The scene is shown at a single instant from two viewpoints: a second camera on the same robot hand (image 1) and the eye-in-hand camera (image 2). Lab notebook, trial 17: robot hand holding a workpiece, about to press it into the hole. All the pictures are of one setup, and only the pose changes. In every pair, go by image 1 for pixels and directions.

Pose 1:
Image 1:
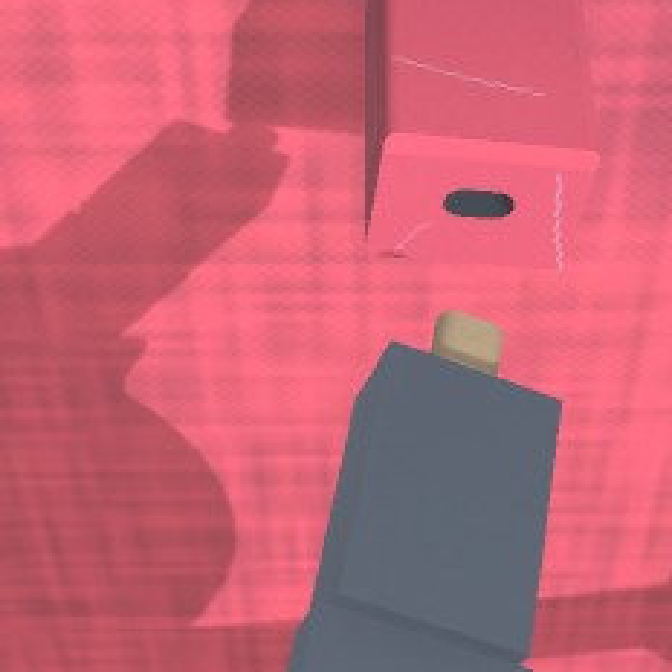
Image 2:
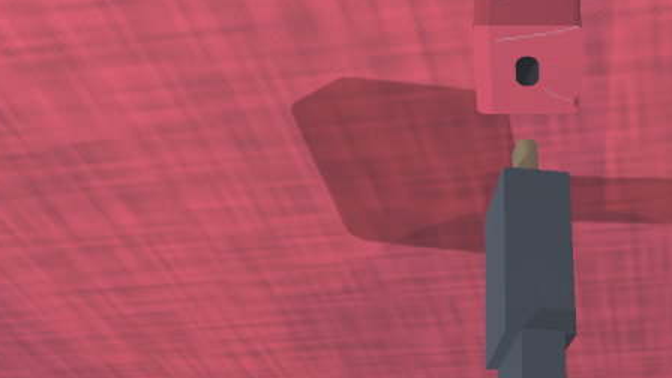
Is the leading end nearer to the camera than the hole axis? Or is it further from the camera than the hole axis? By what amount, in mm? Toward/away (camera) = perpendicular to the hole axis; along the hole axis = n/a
0.5 mm nearer
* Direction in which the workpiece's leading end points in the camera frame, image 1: [0.17, -0.78, 0.61]

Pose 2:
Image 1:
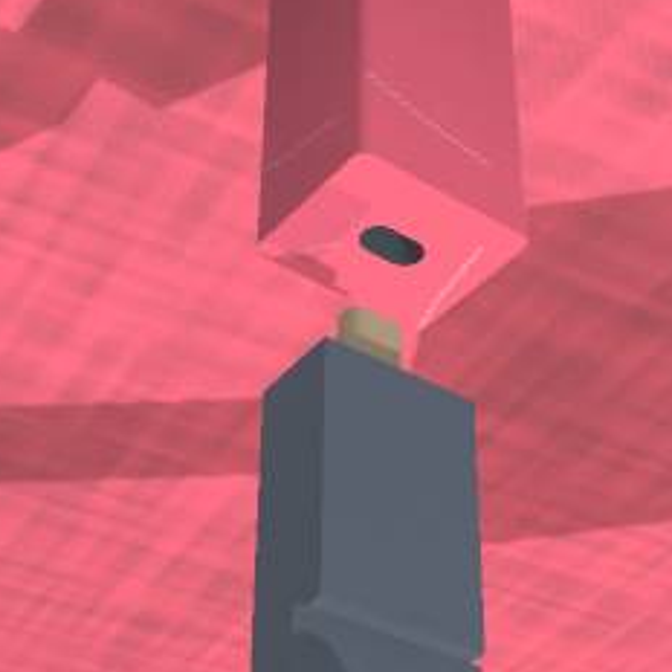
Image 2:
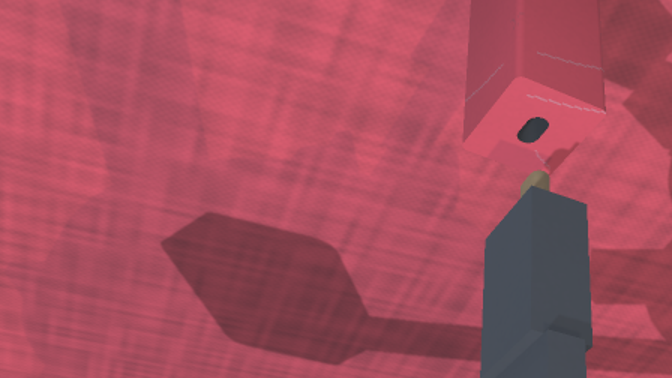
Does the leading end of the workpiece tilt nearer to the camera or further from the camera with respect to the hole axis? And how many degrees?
0°
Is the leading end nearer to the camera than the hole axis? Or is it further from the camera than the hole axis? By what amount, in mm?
0.0 mm
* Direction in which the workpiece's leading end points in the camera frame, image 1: [0.00, -0.79, 0.62]
